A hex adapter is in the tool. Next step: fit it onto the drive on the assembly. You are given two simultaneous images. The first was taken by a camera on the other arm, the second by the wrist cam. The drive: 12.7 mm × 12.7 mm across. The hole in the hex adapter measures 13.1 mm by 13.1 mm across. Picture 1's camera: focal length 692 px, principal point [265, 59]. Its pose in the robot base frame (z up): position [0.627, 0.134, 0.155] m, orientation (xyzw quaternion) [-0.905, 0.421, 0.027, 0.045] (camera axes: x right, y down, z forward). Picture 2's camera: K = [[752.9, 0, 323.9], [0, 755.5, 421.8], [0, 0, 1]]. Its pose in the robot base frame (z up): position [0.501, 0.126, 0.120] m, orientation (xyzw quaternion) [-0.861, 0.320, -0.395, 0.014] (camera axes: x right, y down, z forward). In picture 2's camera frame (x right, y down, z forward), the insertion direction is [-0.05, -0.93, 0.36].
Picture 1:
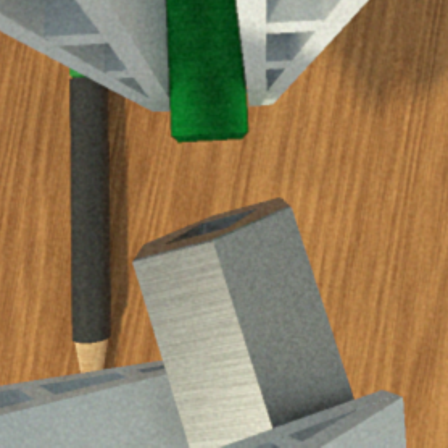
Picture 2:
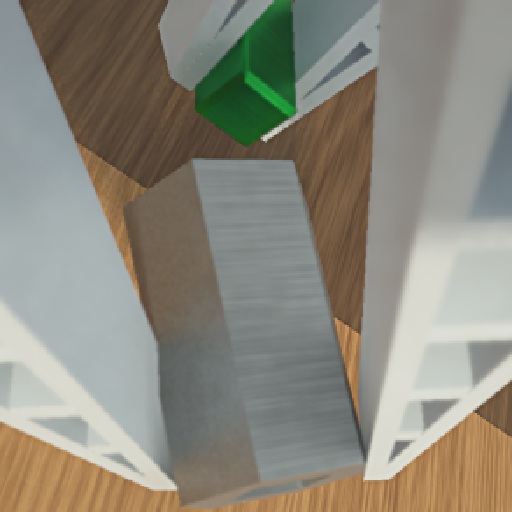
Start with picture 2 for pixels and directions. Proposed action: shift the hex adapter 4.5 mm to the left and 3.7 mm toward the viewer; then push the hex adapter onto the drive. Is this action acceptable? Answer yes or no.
No. That move goes the wrong way. Tilt the hex adapter's tail end 11 deg to the left and 11 deg toward the viewer, pivoting on its leading end. Turn it 28 deg clockwise, as seen from its tail end. Shift the hex adapter 4.5 mm to the right and 3.7 mm toward the viewer. Then guide it straight on.
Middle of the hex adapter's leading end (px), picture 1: [212, 225]
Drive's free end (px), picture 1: [211, 140]
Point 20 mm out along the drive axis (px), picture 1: [216, 260]
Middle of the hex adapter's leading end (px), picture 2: [219, 204]
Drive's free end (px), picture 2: [245, 116]
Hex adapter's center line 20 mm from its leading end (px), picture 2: [244, 319]
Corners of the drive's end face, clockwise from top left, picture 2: [200, 115], [245, 80], [290, 117], [246, 147]
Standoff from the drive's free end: 15.1 mm
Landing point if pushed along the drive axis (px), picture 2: [219, 131]
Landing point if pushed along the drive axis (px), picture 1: [208, 139]
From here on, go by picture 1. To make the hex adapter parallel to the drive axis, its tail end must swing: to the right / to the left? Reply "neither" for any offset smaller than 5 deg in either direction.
Left
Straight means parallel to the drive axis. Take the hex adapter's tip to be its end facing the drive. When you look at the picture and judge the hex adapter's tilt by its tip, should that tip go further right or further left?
The tip should go further right.
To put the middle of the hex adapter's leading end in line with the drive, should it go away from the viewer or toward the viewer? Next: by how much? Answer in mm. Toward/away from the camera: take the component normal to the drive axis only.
5.8 mm toward
